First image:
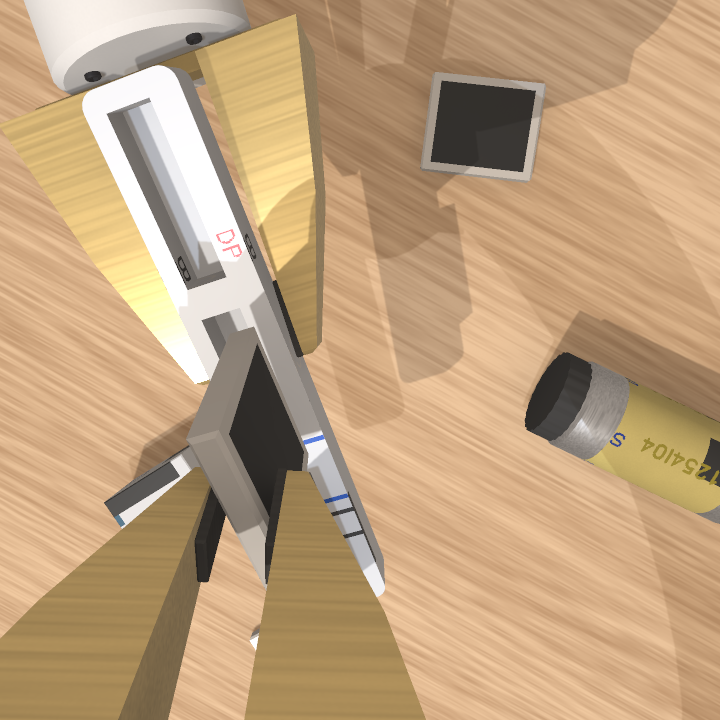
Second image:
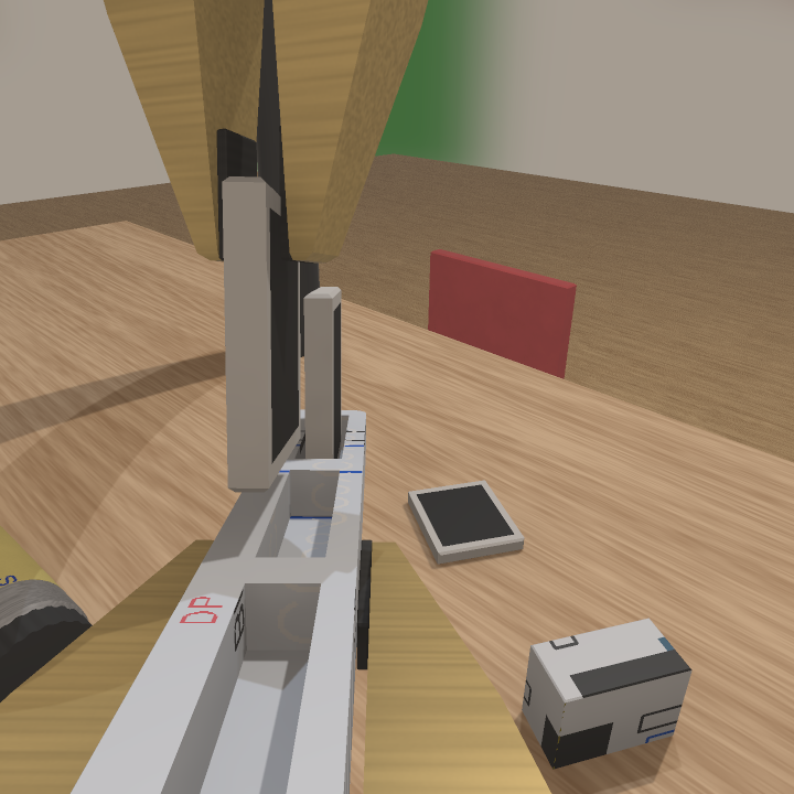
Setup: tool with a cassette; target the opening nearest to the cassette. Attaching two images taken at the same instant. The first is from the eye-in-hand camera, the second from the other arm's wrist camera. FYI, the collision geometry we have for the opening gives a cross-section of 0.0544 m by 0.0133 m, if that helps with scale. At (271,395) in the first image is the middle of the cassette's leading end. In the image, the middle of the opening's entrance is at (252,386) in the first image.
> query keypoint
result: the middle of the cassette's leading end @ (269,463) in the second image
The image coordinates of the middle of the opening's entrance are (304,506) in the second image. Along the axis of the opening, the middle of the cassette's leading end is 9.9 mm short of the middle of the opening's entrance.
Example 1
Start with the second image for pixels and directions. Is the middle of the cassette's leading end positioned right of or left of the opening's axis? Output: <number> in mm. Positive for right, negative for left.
-7.7
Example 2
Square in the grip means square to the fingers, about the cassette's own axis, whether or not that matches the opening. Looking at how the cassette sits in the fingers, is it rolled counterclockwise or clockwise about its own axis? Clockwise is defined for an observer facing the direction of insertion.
counterclockwise
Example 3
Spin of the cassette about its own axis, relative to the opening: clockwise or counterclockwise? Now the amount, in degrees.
clockwise, 0.9°
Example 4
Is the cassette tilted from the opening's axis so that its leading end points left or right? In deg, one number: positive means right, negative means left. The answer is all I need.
-0.5
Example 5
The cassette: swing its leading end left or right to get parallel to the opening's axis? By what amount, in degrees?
right, 0.5°
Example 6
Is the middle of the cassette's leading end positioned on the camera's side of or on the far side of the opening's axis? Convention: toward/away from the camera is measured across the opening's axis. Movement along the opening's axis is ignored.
far side
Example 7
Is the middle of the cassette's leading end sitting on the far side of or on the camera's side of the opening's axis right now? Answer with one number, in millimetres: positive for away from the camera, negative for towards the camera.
1.8
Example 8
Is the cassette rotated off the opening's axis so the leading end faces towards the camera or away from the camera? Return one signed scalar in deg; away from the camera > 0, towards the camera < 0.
-3.4
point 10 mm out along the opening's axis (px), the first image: (247,400)
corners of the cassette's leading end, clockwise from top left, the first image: (235,334), (252,329), (304,450), (288,454)
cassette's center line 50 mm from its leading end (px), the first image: (249,495)
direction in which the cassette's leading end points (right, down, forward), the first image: [-0.02, -0.45, 0.89]
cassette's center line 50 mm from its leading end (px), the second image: (267,238)
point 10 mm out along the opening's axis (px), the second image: (304,464)
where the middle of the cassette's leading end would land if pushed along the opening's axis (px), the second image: (270,504)
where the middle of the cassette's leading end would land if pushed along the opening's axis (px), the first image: (275,382)
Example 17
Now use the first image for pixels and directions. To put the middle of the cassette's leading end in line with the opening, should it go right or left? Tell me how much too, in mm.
left, 6.6 mm
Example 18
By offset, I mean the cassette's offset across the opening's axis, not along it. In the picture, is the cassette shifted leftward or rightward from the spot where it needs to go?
It's shifted rightward.
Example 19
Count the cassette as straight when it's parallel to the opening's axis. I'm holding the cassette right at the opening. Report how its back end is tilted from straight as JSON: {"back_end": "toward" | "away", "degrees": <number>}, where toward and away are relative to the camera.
{"back_end": "away", "degrees": 2.8}
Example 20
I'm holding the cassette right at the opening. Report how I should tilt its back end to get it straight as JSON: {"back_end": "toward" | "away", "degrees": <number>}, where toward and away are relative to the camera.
{"back_end": "toward", "degrees": 2.8}
